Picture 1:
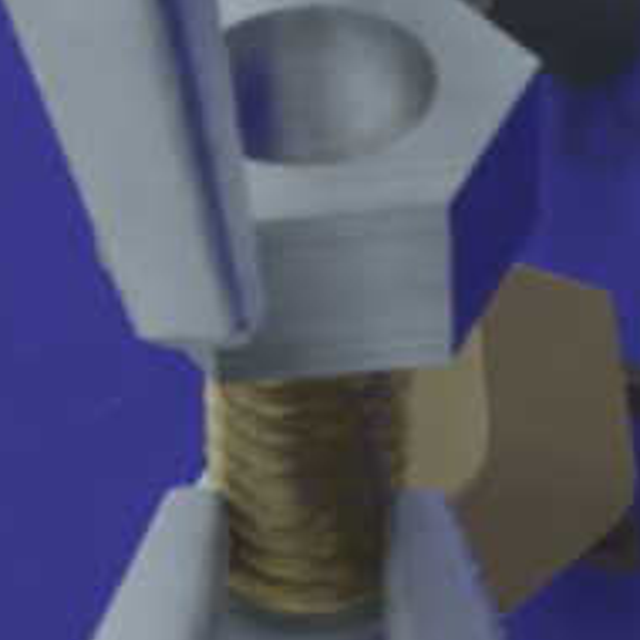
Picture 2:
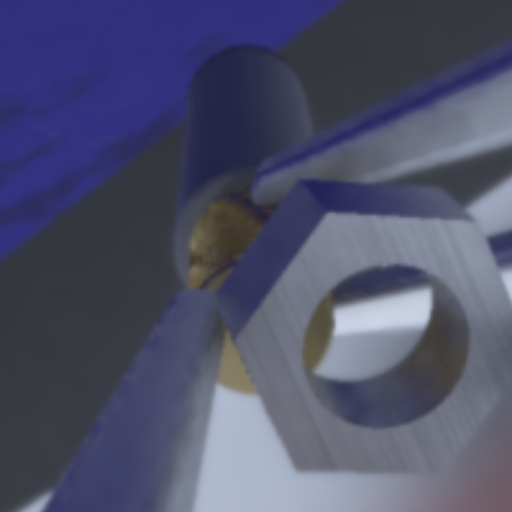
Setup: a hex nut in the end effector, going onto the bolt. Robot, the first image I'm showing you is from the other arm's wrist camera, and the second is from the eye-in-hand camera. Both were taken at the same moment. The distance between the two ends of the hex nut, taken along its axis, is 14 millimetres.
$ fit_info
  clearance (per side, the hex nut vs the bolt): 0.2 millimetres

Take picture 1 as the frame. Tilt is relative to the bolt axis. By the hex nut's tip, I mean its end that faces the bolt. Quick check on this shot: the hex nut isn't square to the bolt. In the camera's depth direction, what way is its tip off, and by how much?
Away from the camera, 9°
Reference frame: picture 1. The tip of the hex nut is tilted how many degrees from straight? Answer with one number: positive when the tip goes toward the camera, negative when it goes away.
-9°
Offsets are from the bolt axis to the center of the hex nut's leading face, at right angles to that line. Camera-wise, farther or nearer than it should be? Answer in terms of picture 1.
Nearer
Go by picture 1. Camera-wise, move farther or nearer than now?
Farther
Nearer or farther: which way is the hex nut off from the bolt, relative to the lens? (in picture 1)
Nearer
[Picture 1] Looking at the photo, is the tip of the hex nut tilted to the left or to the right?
To the right.
